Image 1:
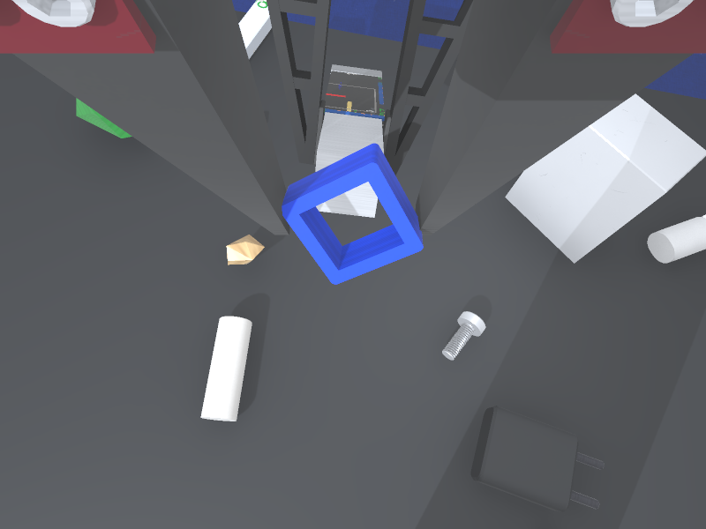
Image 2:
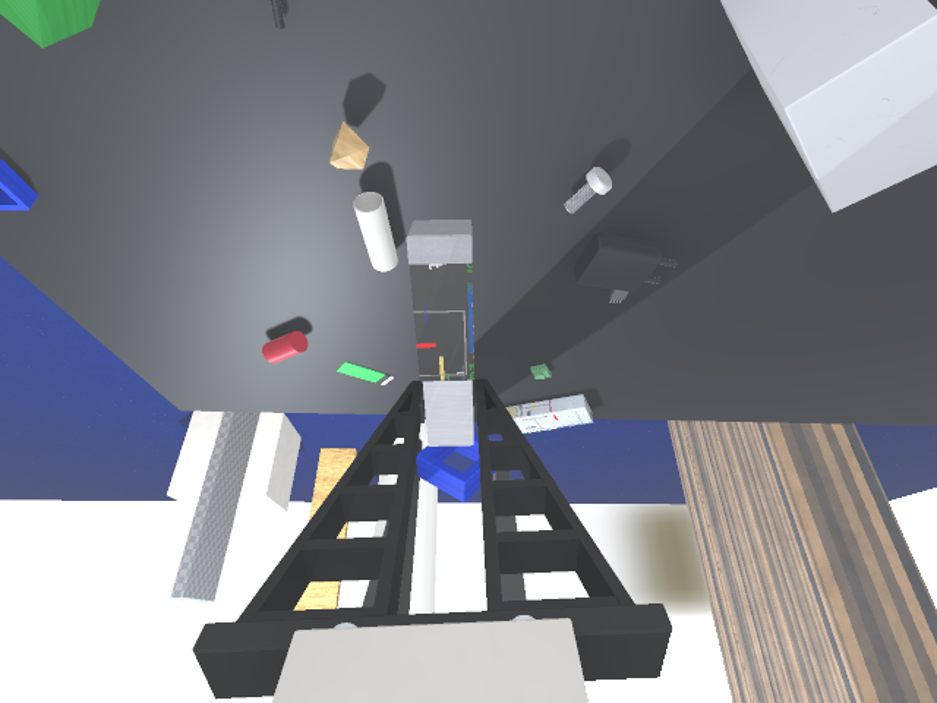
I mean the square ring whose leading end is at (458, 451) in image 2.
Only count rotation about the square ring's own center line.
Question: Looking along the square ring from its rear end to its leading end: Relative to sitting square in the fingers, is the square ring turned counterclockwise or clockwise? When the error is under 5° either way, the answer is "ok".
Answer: Counterclockwise
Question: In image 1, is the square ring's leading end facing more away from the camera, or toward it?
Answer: Away
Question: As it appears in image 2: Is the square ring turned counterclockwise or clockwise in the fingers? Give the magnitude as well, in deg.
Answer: Clockwise, 29°
